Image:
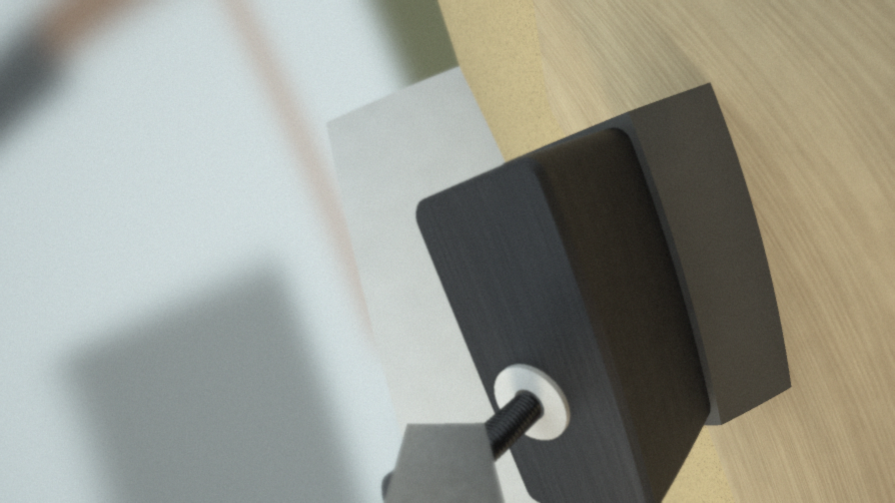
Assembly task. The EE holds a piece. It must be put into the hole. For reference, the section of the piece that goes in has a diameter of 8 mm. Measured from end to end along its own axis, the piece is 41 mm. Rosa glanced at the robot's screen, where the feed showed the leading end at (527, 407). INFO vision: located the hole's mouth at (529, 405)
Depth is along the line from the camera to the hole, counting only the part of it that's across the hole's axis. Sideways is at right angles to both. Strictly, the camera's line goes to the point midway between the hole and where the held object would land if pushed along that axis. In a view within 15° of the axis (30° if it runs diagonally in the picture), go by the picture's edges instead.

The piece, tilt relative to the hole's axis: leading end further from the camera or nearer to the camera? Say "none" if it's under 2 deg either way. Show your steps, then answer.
Leading end at (527, 407)
10 mm back along its center line: (505, 428)
If it were straight, that would be at (501, 431)
The difference has a component of 4.4 px nearer to the camera
At about 2.65 px/mm, that's 4.4 / 2.65 = 1.7 mm
Its rear end leans asin(1.7 / 10) = 10° that way, so its leading end points further from the camera
=> Further
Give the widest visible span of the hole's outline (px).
36
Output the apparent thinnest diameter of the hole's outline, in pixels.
23
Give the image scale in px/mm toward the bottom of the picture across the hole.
4.2
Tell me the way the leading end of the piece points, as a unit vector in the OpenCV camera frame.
[0.61, -0.21, 0.77]
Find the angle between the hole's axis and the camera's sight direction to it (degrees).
51
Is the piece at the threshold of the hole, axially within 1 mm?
Yes
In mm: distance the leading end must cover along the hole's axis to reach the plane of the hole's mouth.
0.7 mm
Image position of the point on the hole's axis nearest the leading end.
(527, 406)
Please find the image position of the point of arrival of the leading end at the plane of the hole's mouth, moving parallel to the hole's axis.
(529, 405)
